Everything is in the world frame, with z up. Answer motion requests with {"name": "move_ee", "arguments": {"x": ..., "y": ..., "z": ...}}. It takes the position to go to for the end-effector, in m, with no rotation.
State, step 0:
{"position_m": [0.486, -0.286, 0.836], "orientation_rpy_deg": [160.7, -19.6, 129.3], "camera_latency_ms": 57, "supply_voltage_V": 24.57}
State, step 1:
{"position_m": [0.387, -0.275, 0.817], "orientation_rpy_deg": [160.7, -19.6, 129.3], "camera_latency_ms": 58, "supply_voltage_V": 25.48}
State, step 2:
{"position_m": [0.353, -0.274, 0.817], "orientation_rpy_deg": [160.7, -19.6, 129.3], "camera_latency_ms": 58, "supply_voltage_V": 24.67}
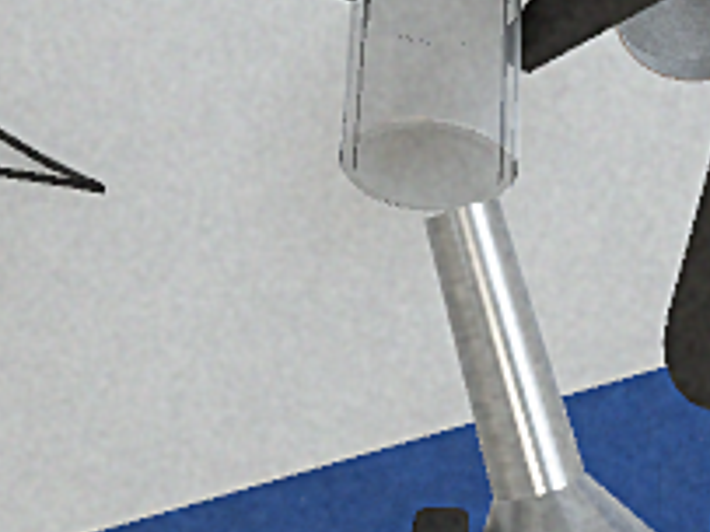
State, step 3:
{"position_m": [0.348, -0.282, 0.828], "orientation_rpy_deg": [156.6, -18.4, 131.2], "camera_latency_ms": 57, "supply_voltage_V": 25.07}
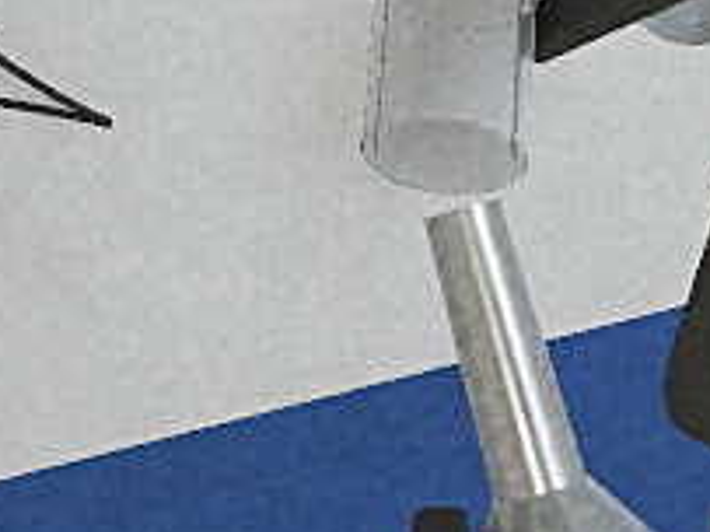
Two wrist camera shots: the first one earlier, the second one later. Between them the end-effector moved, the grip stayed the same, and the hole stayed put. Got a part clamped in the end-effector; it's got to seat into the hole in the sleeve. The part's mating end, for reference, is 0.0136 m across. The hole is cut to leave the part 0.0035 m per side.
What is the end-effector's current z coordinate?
0.828 m
